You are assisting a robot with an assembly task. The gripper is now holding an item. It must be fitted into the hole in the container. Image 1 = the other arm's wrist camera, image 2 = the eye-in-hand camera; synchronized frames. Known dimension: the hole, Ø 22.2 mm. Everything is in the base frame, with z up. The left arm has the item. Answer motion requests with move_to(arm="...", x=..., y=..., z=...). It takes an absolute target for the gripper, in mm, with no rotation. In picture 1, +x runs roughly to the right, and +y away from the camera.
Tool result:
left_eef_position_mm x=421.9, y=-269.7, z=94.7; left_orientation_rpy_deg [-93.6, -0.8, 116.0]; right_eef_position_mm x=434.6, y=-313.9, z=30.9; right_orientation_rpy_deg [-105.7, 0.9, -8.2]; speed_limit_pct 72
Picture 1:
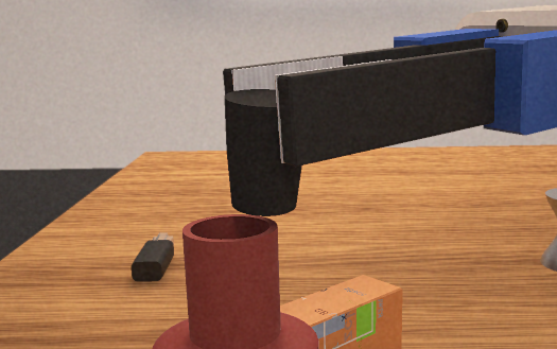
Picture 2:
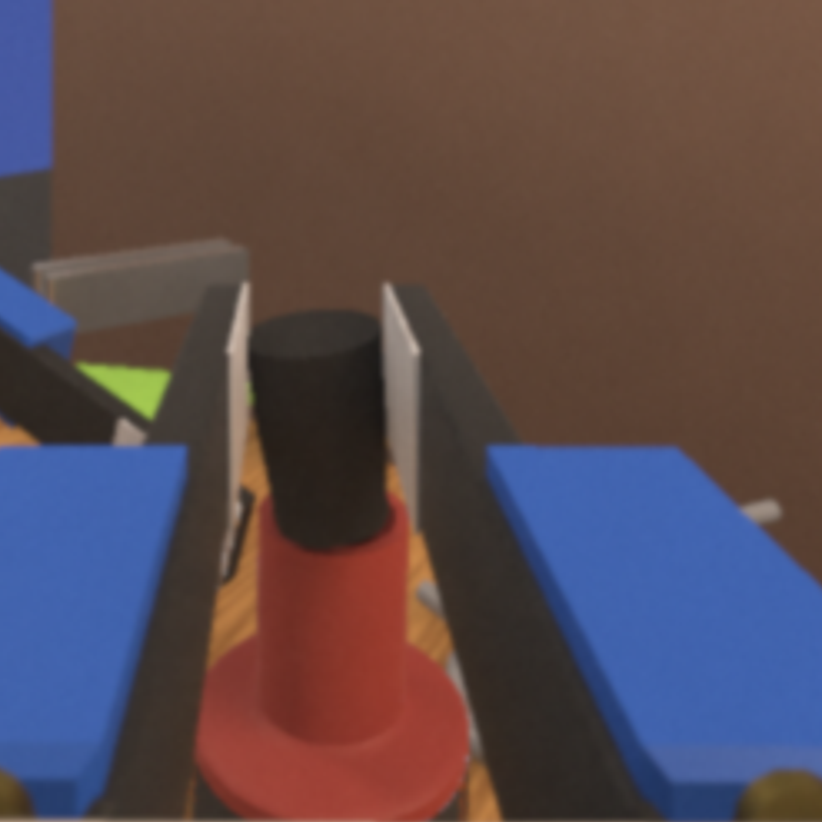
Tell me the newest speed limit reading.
72%

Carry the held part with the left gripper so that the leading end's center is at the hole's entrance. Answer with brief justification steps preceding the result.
Now at x=421.9, y=-269.7, z=94.7
Move by x=-9.9, y=-4.0, z=-5.1
x: 421.9 - 9.9 = 412.0
y: -269.7 - 4.0 = -273.7
z: 94.7 - 5.1 = 89.6
So: move_to(arm="left", x=412.0, y=-273.7, z=89.6)
